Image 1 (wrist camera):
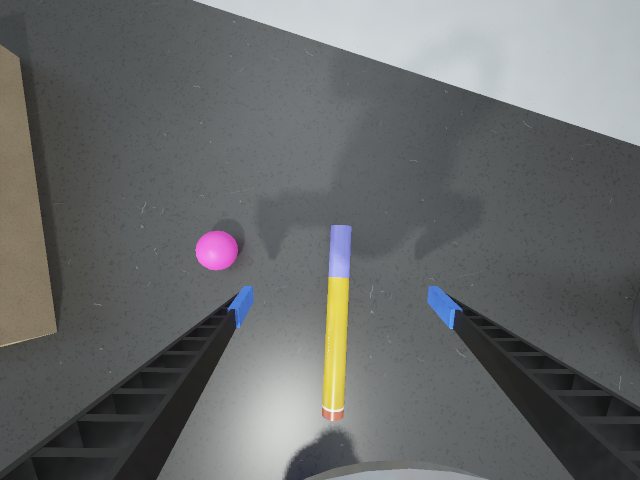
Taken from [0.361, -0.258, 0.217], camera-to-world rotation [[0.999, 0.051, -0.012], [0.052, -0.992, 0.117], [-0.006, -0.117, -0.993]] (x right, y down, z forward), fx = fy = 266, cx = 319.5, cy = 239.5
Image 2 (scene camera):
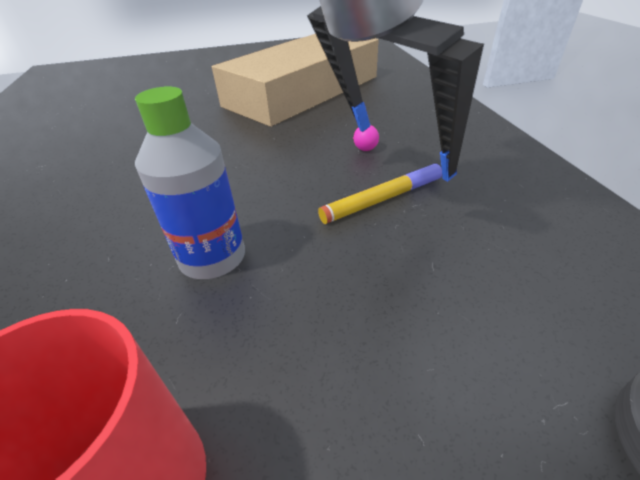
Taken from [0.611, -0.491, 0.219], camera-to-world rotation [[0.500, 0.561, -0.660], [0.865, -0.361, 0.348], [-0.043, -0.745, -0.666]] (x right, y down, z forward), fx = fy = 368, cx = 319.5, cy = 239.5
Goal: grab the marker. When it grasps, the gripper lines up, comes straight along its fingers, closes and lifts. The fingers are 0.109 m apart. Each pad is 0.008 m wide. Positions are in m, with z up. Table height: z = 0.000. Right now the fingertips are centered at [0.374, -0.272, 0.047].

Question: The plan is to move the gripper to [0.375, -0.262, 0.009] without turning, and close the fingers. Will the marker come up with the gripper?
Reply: Yes.
